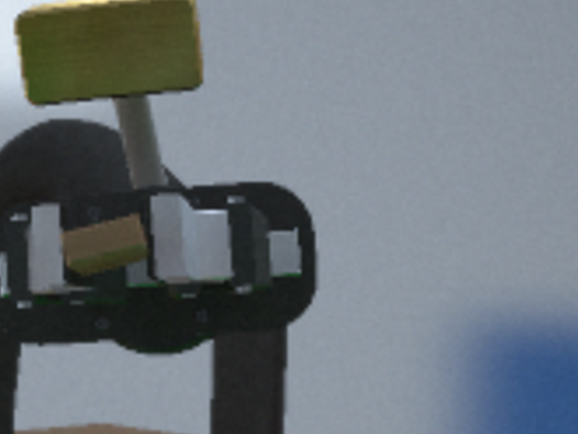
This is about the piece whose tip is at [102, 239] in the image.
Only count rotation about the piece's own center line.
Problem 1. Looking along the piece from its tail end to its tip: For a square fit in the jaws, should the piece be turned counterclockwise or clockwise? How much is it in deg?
10 deg counterclockwise
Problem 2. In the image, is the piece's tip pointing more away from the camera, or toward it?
toward
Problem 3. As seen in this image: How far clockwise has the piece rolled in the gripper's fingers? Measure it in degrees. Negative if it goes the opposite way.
-10
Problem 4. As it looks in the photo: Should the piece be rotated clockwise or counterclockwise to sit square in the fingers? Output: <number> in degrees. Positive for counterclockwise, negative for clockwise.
-10
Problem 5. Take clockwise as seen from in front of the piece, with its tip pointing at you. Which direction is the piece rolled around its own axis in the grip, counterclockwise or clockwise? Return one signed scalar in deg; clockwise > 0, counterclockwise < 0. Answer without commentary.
-10
